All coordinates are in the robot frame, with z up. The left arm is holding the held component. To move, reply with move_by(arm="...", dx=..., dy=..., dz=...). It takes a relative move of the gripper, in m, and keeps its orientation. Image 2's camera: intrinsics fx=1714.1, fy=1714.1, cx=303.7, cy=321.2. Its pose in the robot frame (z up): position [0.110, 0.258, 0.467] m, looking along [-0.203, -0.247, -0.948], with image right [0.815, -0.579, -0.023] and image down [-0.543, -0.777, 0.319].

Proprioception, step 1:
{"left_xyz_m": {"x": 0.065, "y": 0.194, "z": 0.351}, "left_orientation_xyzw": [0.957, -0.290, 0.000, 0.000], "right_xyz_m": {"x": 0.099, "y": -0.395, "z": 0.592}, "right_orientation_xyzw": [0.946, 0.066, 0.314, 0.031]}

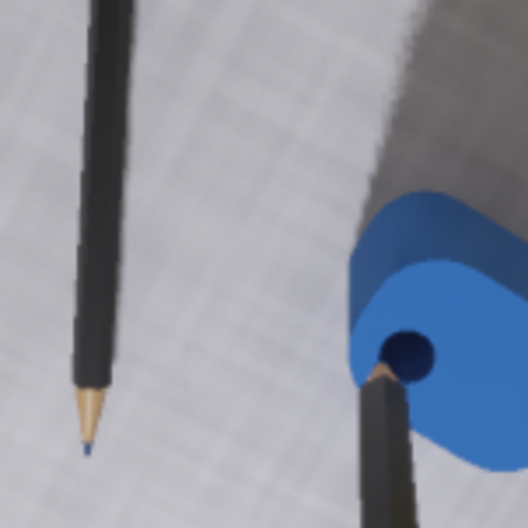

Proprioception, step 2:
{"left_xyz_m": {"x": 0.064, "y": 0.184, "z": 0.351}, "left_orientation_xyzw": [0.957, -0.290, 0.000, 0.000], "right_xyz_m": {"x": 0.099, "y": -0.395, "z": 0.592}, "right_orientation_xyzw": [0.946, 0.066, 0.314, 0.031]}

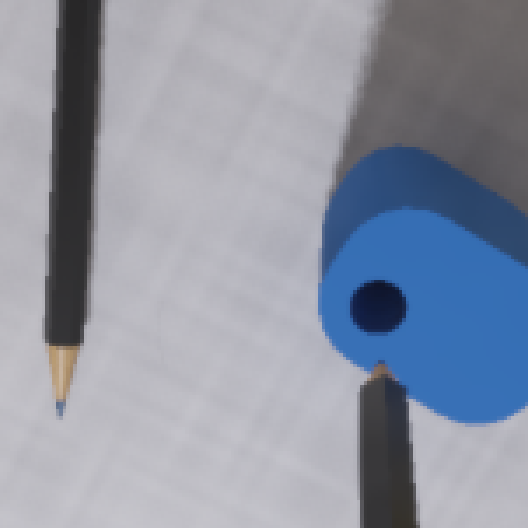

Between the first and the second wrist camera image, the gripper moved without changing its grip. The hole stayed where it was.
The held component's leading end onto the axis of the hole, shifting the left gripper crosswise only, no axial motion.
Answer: move_by(arm="left", dx=0.000, dy=0.000, dz=0.000)

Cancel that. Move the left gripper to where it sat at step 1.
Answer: move_by(arm="left", dx=0.001, dy=0.010, dz=0.000)

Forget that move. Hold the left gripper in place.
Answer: move_by(arm="left", dx=0.000, dy=0.000, dz=0.000)

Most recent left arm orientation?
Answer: [0.957, -0.290, 0.000, 0.000]
